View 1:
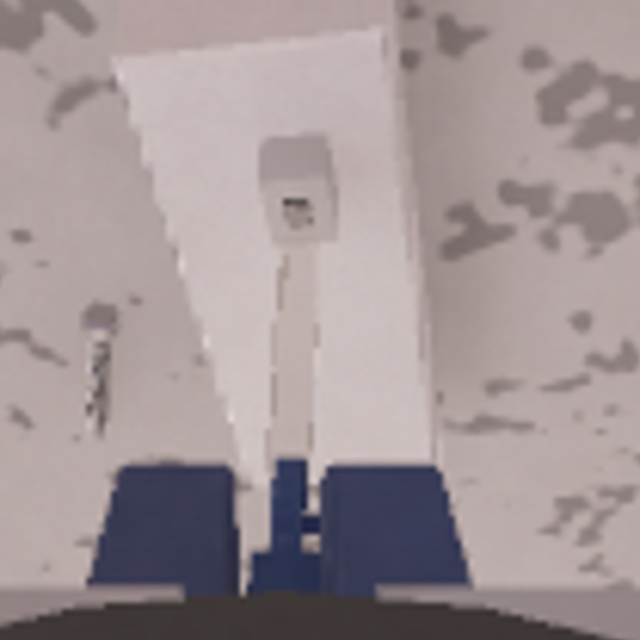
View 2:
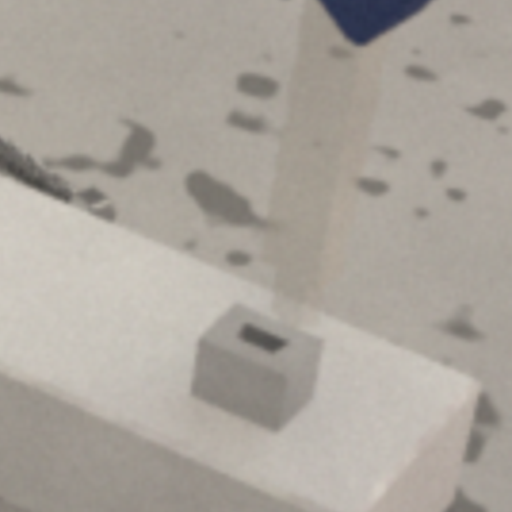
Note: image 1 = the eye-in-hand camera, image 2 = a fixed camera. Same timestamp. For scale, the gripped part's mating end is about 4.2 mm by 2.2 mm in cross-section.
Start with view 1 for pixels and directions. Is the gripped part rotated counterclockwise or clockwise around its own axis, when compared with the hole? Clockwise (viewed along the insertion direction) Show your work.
Across its leading end, its midline runs from (289,220) to (311,221)
Matched to the hole, that would run from (289,222) to (311,220)
So it's rolled about 10° clockwise
Answer: Clockwise

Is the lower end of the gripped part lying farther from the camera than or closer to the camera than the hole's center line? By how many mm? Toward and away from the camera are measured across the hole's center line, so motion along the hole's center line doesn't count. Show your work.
View 1: leading end at (300,221), hole at (298,212)
View 2: leading end at (291,317), hole at (261,339)
Let g be the gap along the axis, d the offset away from view 1's camera, and s the offset to the right in view 1
s ≈ 0.2 mm
In view 1 it looks 0.8 mm out along the axis: 0.71 g + 0.7 d = 0.8
In view 2 it looks 2.3 mm across the axis (right is positive): -0.84 d - 0.55 s = 2.3
Solving: g = 4.0 mm, d = -2.9 mm
Answer: 2.9 mm closer
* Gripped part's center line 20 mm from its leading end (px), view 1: (293,379)
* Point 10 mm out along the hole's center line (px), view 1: (295,286)
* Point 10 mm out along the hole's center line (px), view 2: (277,244)
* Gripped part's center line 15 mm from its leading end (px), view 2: (319,171)
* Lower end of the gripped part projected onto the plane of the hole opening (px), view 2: (285,354)
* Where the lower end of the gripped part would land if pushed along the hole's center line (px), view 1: (301,192)
